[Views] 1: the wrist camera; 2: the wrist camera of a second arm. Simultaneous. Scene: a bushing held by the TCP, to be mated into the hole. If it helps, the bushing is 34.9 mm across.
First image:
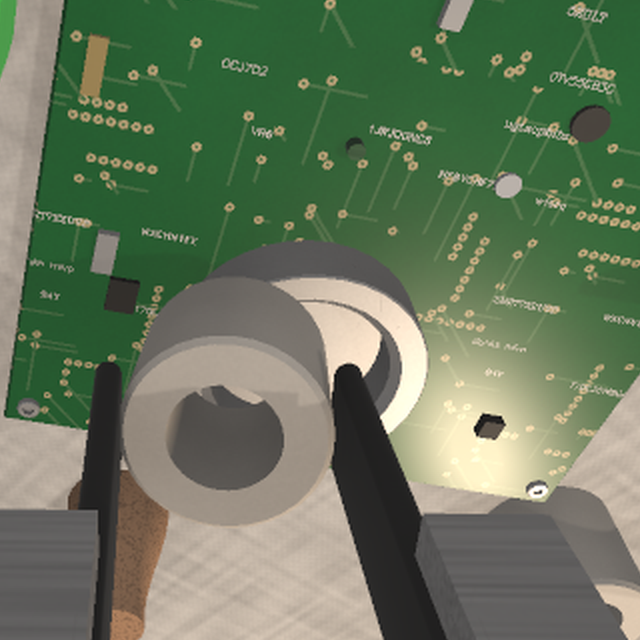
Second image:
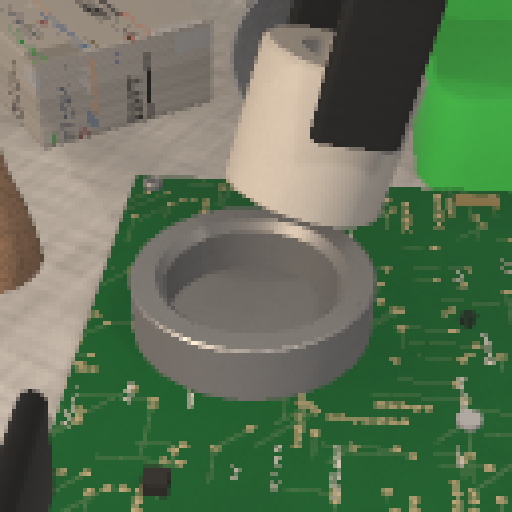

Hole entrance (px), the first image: (300, 381)
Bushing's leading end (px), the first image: (233, 363)
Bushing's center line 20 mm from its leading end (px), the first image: (227, 409)
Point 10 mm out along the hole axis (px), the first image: (306, 413)
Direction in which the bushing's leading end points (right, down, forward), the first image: [0.15, -0.39, 0.91]
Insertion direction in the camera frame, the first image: [0.02, -0.63, 0.77]
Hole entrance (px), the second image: (251, 272)
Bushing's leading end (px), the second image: (303, 190)
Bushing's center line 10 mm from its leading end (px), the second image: (316, 147)
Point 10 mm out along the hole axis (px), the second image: (252, 233)
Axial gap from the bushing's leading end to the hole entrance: 10 mm
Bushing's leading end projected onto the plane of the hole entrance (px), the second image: (301, 229)
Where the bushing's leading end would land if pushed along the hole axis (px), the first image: (230, 331)
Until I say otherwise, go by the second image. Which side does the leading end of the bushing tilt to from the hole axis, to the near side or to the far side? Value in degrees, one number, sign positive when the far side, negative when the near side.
-10
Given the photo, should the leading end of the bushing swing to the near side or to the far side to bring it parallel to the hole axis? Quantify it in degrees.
10° to the far side
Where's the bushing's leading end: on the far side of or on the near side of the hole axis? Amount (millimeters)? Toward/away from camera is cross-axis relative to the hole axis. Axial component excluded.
17 mm to the far side
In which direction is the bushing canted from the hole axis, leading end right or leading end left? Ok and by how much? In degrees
15° left
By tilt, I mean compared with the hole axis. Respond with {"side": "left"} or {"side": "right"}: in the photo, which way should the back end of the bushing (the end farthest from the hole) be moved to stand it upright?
{"side": "left"}
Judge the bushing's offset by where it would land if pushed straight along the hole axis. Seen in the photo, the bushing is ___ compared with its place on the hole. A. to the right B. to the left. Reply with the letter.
A
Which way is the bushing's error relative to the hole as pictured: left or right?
Right
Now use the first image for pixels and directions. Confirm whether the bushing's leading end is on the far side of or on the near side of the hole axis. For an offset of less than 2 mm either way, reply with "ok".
Near side
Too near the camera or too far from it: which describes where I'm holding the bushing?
Too near the camera.
